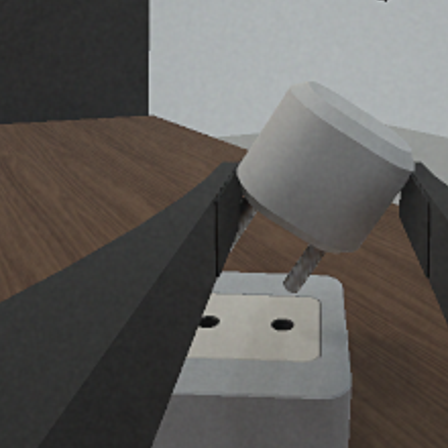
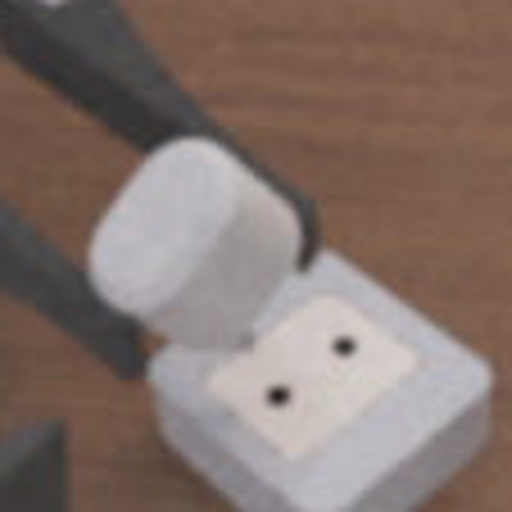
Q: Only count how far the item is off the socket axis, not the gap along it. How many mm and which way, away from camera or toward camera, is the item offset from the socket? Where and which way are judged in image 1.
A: 6.5 mm toward the camera.
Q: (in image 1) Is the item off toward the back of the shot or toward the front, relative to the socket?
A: Toward the front
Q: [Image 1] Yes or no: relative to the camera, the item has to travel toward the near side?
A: No
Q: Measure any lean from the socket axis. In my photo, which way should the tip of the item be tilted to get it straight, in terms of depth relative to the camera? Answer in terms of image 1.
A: Toward the camera
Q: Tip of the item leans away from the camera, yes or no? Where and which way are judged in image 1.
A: Yes
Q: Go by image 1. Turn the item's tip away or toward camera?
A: toward
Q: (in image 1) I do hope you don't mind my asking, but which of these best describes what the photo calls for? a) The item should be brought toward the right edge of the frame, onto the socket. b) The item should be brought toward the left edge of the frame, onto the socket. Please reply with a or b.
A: b
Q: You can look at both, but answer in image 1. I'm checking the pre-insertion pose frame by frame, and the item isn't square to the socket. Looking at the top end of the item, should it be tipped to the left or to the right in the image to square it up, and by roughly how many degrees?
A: To the left, about 30°
